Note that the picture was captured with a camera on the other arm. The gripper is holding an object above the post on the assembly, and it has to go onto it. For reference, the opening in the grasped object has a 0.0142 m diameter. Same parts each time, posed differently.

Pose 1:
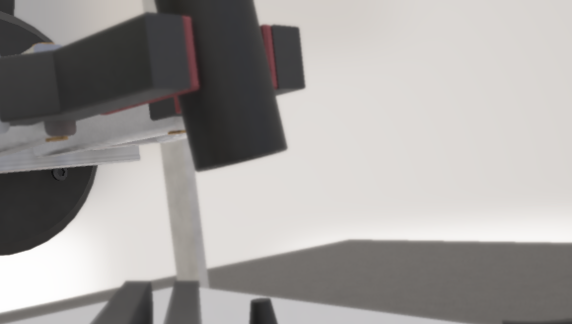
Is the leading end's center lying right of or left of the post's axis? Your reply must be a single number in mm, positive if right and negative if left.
-0.5

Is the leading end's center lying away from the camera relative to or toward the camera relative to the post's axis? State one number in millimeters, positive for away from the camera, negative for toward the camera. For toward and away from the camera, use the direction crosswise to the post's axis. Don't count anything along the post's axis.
-1.6

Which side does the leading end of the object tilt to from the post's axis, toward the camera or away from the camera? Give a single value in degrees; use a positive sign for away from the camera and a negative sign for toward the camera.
-0.7
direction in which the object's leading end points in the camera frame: [0.24, 0.97, 0.07]

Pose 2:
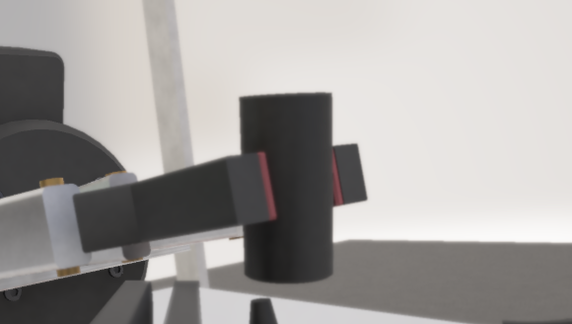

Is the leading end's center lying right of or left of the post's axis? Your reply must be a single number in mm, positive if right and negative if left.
5.7

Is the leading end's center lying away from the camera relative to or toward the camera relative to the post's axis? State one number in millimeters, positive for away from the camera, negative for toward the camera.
5.2

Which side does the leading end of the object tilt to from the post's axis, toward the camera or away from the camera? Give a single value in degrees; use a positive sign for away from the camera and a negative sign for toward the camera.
4.3
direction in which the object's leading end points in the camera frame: [0.04, 0.98, 0.17]

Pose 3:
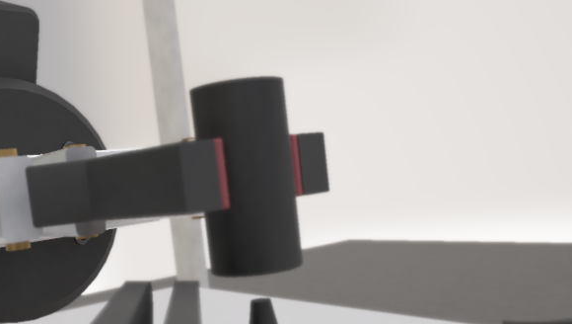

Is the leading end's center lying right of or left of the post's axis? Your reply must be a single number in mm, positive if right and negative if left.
0.0

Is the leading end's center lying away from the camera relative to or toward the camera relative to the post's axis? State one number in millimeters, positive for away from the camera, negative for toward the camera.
0.0

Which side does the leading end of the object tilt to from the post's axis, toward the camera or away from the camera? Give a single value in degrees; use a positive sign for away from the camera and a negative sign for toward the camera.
0.0
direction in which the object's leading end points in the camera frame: [0.12, 0.99, 0.09]

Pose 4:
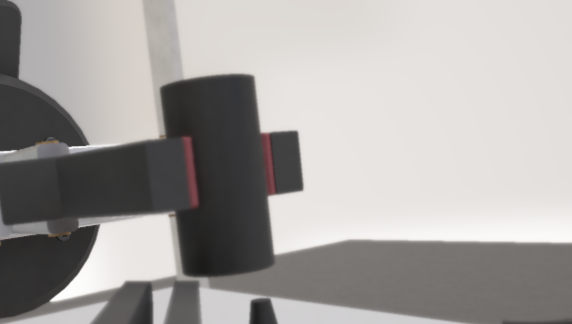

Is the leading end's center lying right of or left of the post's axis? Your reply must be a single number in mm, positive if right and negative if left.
-5.1

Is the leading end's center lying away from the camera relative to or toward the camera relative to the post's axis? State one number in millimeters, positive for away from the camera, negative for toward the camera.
-1.6

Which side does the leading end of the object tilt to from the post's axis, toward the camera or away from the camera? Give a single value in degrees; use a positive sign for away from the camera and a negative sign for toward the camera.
0.0
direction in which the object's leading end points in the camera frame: [0.12, 0.99, 0.09]

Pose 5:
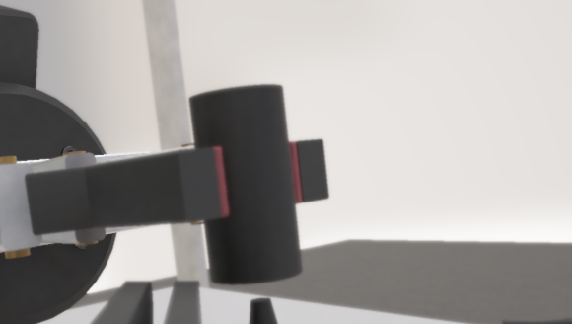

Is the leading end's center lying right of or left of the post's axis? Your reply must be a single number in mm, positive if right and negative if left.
-0.2

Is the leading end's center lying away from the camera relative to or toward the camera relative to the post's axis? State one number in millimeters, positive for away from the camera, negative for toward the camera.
-0.2

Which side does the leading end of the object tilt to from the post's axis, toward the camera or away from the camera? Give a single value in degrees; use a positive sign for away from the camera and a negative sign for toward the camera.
0.1
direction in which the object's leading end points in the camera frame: [0.12, 0.99, 0.09]

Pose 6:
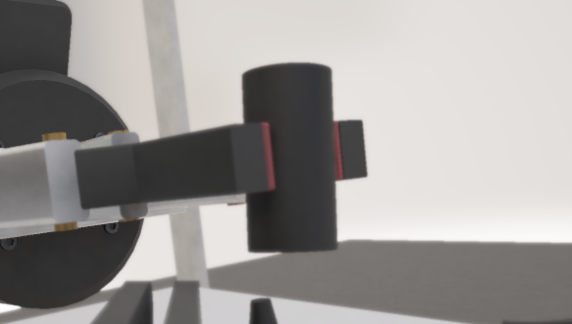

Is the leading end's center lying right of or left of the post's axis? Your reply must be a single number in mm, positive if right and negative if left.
6.9

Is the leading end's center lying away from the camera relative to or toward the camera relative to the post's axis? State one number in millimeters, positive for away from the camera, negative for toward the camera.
4.2

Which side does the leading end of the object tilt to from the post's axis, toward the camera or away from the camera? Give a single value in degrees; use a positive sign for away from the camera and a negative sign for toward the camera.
-5.1
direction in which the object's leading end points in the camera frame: [0.04, 1.00, 0.01]

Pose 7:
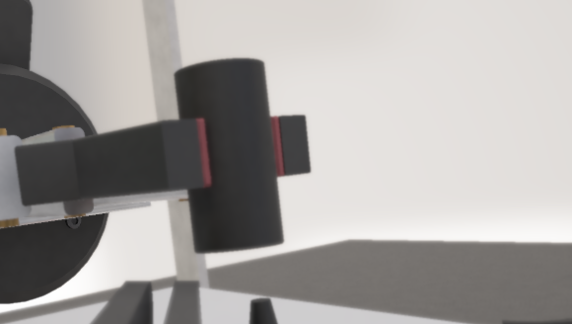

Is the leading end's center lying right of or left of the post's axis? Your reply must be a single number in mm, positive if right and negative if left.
-2.8

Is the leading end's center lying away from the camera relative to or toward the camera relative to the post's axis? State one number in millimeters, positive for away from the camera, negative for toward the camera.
2.7

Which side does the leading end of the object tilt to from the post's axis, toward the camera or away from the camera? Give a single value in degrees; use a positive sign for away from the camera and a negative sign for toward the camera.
-2.8
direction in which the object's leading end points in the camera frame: [0.12, 0.99, 0.04]
